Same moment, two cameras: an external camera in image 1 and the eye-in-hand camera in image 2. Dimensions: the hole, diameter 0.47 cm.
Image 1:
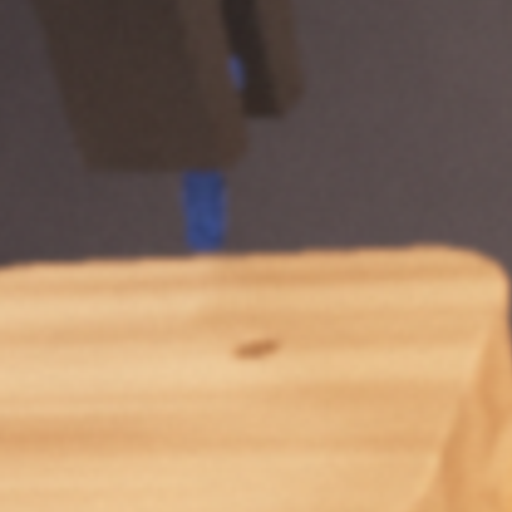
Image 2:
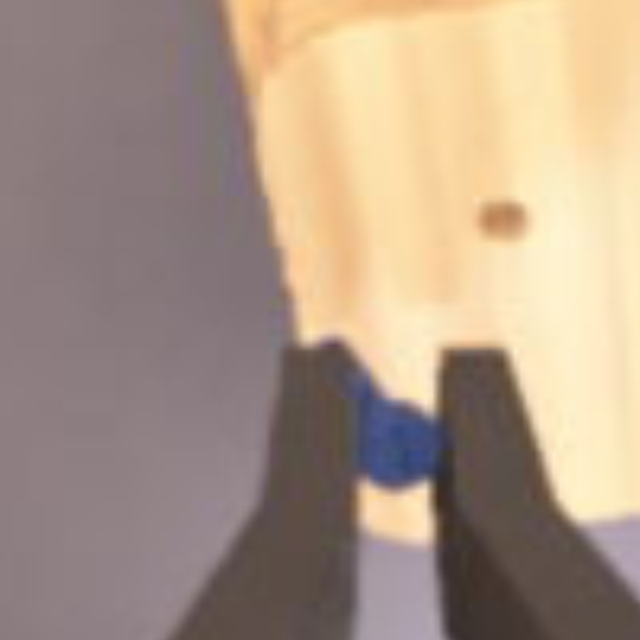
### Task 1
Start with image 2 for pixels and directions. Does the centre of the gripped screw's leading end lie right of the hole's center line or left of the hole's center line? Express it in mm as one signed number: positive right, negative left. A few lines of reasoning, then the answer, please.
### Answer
Tip at [330, 352], hole at [502, 223]
Gap along the axis ≈ 3.4 mm
Pushed straight in, it lands at [329, 331]
Its miss has a component of 184.5 px left
Scale that way ≈ 10.49 px/mm
Offset = 184.5 / 10.49 = 17.6 mm
=> -17.6
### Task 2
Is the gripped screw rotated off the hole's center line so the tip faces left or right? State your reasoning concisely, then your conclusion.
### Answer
Tip at [330, 352]
20 mm back along its center line: [389, 436]
If it were straight, that would be at [336, 494]
The difference has a component of 59.8 px right
At about 11.62 px/mm, that's 59.8 / 11.62 = 5.1 mm
Its rear end leans asin(5.1 / 20) = 15° that way, so its tip points left
=> Left
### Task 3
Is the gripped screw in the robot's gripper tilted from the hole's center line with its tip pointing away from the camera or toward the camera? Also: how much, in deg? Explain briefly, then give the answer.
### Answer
Tip at [330, 352]
20 mm back along its center line: [389, 436]
If it were straight, that would be at [336, 494]
The difference has a component of 42.2 px toward the camera
At about 8.52 px/mm, that's 42.2 / 8.52 = 5.0 mm
Its rear end leans asin(5.0 / 20) = 14° that way, so its tip points away from the camera
=> 14° away
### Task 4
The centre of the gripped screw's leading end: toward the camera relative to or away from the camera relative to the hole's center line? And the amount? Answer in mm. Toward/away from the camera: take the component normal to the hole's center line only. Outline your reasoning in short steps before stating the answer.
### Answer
Image 2: tip at [330, 352], hole at [502, 223]
Image 1: tip at [205, 240], hole at [255, 346]
Let g be the gap along the axis, d the offset away from image 2's camera, and s the offset to the right in image 2
s ≈ -17.6 mm
In image 2 it looks 9.1 mm out along the axis: 0.57 g + 0.82 d + 0.08 s = 9.1
In image 1 it looks 11.9 mm out along the axis: 0.9 g + 0.17 d - 0.4 s = 11.9
Solving: g = 3.4 mm, d = 10.4 mm
=> 10.4 mm away
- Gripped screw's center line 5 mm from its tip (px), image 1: [204, 205]
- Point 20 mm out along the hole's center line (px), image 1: [217, 163]
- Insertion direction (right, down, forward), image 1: [0.22, 0.93, 0.30]
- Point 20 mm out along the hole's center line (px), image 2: [528, 356]
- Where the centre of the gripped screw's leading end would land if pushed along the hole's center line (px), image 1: [211, 269]
